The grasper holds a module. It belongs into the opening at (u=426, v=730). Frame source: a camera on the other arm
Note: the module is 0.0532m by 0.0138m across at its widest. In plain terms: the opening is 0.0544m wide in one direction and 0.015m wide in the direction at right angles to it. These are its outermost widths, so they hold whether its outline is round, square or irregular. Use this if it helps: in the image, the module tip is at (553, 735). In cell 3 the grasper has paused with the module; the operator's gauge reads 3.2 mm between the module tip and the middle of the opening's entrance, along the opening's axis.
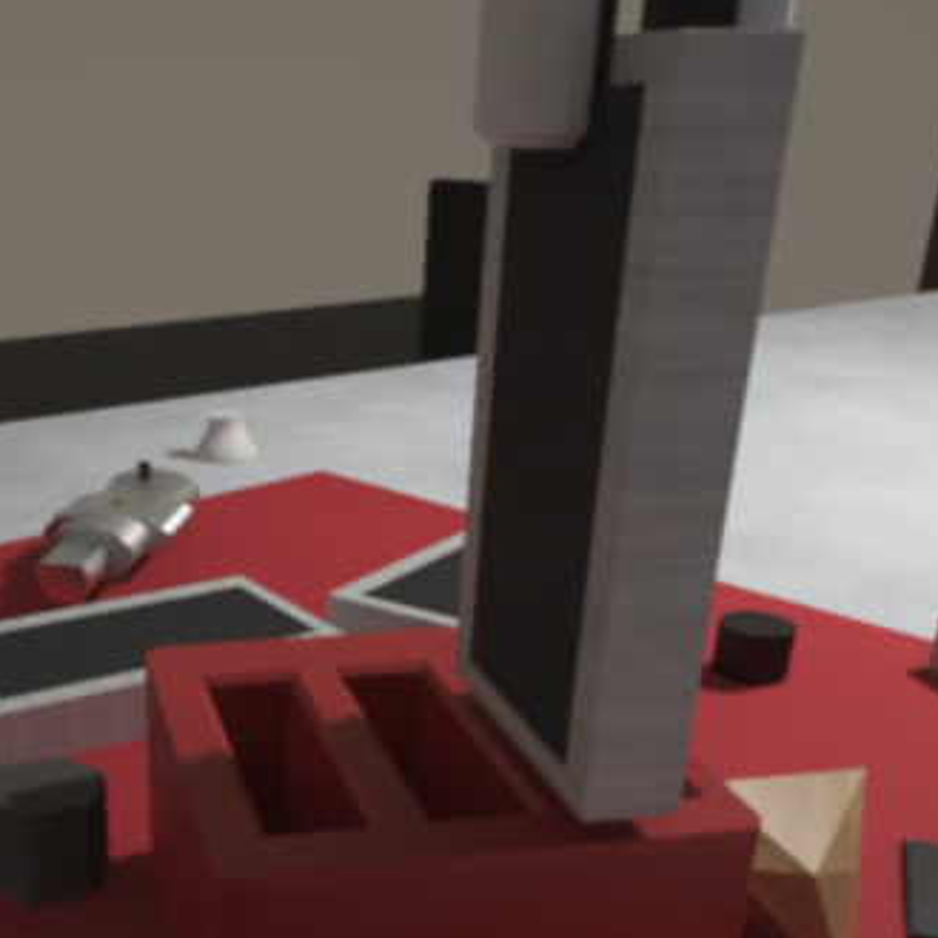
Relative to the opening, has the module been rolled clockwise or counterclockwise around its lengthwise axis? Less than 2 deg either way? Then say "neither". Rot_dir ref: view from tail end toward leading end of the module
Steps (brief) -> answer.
Across its leading end, its midline runs from (513, 739) to (593, 732)
Matched to the opening, that would run from (513, 739) to (593, 732)
So it's rolled about 0°
Final answer: neither

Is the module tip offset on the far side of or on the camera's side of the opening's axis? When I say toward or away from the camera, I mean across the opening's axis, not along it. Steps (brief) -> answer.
Leading end at (553, 735), opening at (426, 730)
Gap along the axis ≈ 3.2 mm
Pushed straight in, it lands at (551, 754)
Its miss has a component of 12.8 px towards the camera
Scale that way ≈ 2.74 px/mm
Offset = 12.8 / 2.74 = 4.7 mm
Final answer: Camera's side

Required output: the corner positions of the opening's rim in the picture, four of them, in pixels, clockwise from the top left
(338, 669), (420, 663), (535, 807), (434, 816)

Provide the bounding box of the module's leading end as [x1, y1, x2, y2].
[457, 667, 673, 822]

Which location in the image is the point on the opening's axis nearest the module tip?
(428, 712)

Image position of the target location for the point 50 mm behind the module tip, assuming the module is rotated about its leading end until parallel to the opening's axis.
(591, 404)
